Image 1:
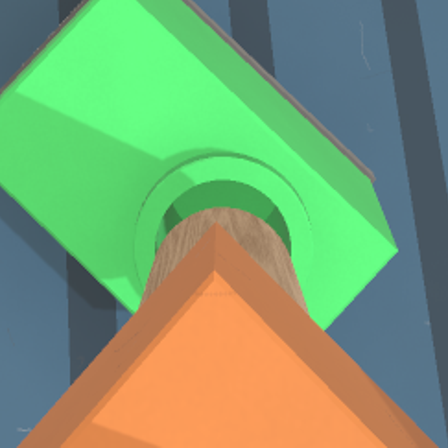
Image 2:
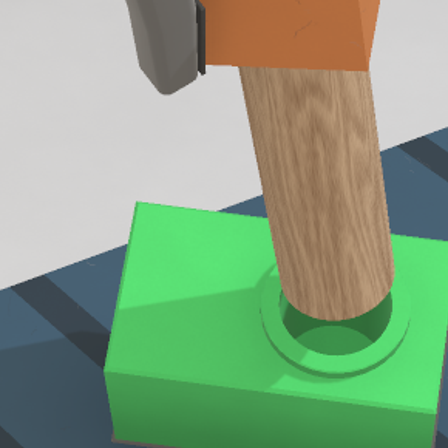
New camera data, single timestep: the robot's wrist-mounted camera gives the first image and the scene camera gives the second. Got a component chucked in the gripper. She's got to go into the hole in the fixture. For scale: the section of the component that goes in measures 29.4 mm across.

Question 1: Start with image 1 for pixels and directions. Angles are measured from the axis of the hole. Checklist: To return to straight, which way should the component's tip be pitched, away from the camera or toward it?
The tip should be pitched 12° toward the camera.
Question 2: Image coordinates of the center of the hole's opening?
[223, 248]
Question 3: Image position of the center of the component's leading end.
[222, 285]
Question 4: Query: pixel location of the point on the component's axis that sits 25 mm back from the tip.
[222, 317]
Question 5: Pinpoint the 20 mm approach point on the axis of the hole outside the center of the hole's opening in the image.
[222, 290]
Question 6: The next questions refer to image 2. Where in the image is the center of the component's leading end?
[337, 273]
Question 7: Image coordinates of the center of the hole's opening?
[335, 304]
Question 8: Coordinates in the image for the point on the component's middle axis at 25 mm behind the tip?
[327, 212]
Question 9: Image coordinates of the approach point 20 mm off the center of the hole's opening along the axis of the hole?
[337, 269]
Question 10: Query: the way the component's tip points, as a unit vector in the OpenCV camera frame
[0.10, 0.53, 0.84]
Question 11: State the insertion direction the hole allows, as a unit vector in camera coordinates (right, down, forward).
[-0.02, 0.38, 0.93]
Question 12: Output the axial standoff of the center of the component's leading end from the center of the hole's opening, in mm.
17.6 mm
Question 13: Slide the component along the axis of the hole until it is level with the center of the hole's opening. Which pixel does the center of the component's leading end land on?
[336, 304]
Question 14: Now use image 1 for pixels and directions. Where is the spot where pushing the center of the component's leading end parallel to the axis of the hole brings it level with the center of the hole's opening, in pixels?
[223, 249]
